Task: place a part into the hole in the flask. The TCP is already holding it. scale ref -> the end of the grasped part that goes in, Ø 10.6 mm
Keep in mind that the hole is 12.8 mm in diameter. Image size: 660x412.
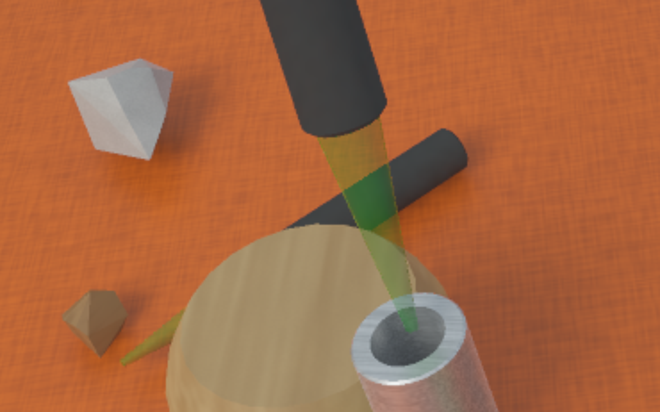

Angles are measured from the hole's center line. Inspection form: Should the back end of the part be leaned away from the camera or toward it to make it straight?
The back end should be leaned 15° toward the camera.
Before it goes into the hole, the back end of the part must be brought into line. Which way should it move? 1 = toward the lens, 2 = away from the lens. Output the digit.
1
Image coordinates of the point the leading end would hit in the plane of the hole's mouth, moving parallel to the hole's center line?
(414, 334)
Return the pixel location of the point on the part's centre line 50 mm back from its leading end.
(325, 53)
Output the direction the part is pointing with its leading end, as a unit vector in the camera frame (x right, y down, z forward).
[0.24, 0.92, 0.30]
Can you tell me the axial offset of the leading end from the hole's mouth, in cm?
0.14 cm
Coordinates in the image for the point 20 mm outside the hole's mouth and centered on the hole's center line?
(374, 249)
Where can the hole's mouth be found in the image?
(407, 335)
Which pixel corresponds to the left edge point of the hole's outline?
(371, 351)
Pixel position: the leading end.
(412, 328)
